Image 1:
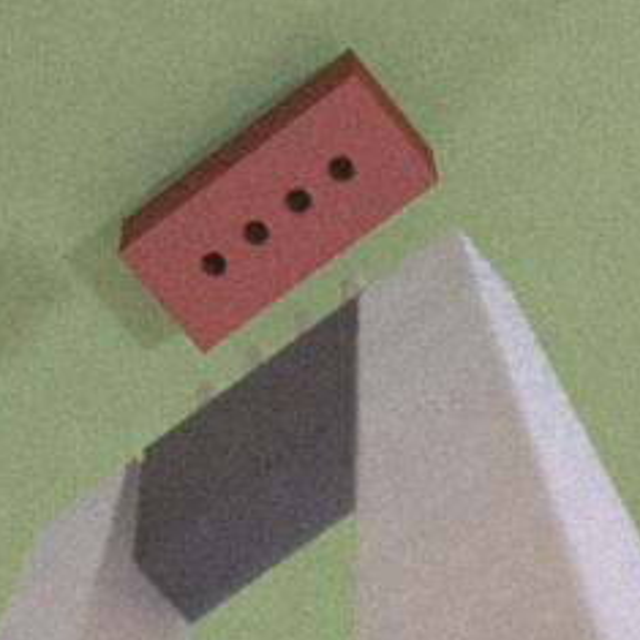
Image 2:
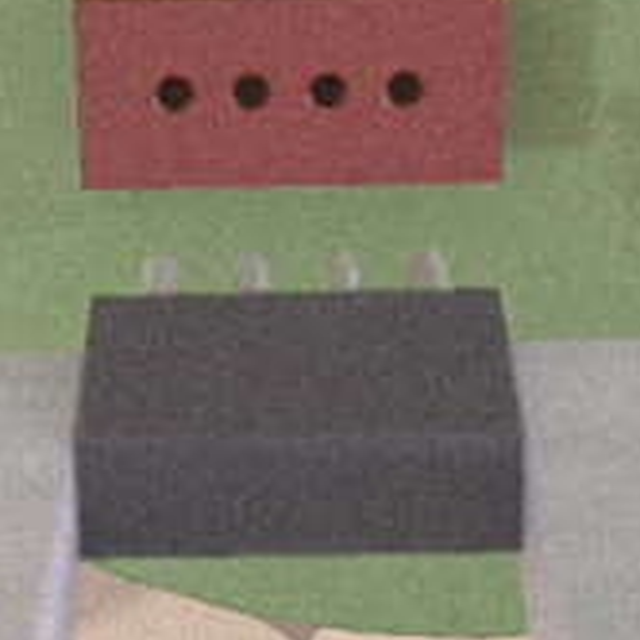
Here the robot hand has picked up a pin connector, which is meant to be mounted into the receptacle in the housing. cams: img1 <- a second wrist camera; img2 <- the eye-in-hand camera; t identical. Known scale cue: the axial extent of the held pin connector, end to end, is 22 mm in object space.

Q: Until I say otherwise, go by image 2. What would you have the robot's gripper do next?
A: It's lined up and straight, so slide it straight in.
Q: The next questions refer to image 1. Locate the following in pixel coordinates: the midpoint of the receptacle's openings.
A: [277, 218]
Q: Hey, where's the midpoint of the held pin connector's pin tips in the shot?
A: [279, 339]
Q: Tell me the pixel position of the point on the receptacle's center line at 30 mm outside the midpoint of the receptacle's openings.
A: [283, 400]
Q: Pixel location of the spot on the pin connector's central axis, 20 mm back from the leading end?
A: [283, 494]
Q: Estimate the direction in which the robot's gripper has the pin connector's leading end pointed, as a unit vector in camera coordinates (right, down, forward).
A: [0.04, -0.36, 0.93]
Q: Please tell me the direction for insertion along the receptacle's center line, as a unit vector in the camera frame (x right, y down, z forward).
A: [0.04, -0.35, 0.93]
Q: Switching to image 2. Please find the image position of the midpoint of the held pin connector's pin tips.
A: [293, 266]
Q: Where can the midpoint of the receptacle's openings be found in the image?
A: [289, 93]
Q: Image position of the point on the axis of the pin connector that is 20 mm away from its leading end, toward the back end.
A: [298, 478]
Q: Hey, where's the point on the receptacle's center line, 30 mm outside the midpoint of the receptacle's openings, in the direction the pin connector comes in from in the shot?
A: [294, 344]
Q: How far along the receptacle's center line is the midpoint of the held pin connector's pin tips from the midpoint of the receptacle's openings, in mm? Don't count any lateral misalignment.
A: 22 mm
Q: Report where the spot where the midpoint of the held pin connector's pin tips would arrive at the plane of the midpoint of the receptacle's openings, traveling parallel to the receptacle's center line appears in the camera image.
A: [290, 96]
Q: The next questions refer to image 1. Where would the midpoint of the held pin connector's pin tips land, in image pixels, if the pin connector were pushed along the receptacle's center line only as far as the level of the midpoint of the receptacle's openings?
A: [275, 216]
